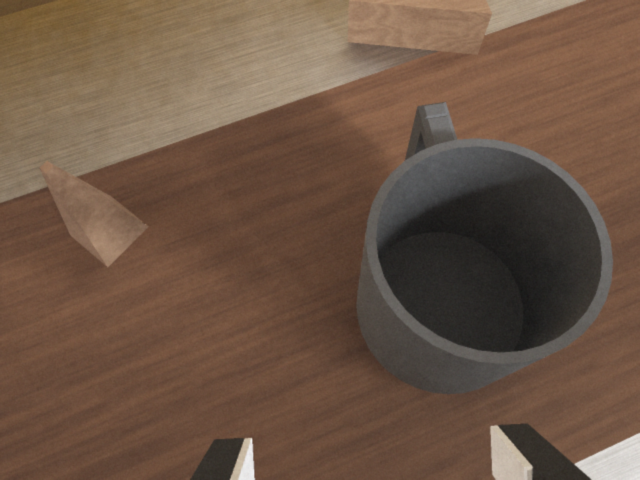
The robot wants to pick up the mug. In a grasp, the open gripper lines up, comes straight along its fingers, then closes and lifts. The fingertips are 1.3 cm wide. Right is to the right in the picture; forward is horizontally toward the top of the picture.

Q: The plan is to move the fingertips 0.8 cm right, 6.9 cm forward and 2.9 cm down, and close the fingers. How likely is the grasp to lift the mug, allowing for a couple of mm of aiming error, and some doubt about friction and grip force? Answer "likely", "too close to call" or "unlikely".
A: likely

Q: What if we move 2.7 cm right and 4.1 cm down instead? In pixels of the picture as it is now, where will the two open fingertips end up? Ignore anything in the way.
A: (349, 459) and (536, 450)
